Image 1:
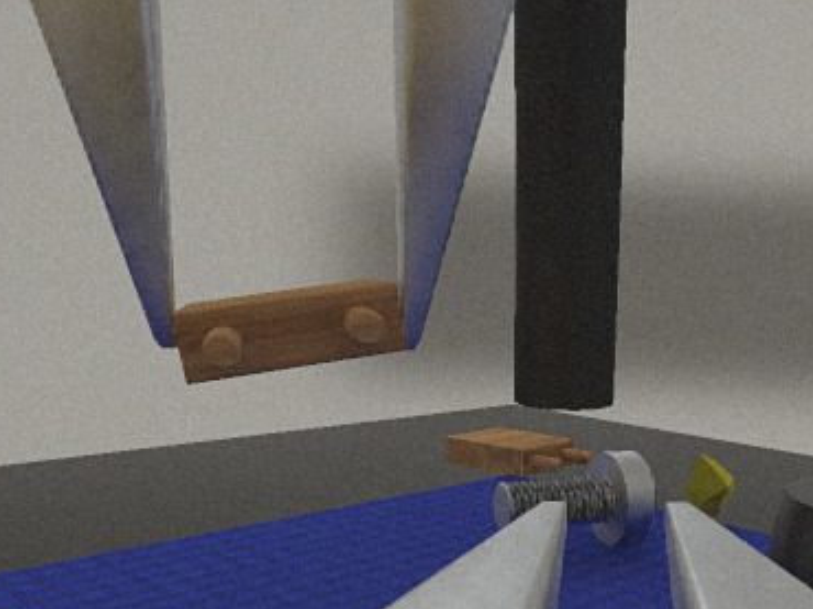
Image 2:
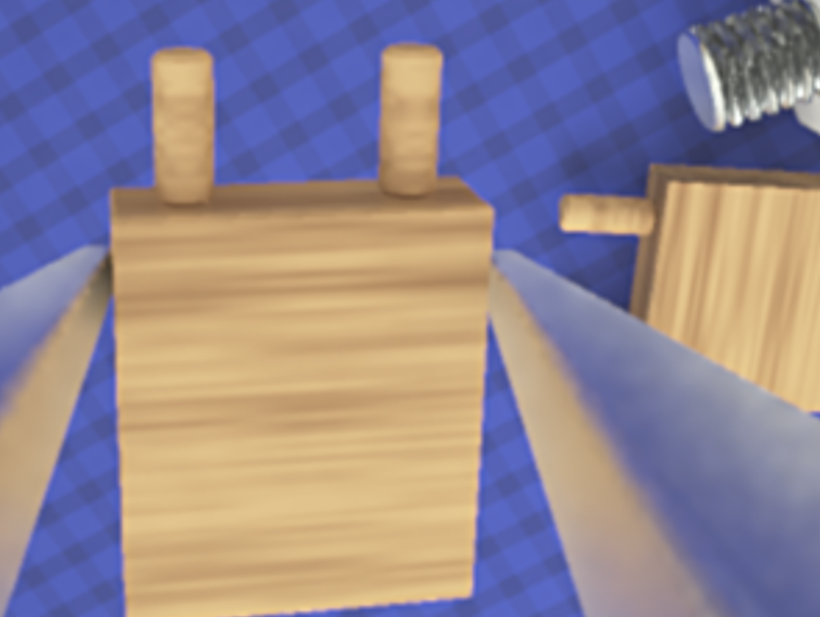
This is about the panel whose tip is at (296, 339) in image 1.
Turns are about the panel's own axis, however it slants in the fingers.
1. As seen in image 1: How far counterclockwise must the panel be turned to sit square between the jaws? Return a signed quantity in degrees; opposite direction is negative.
-9
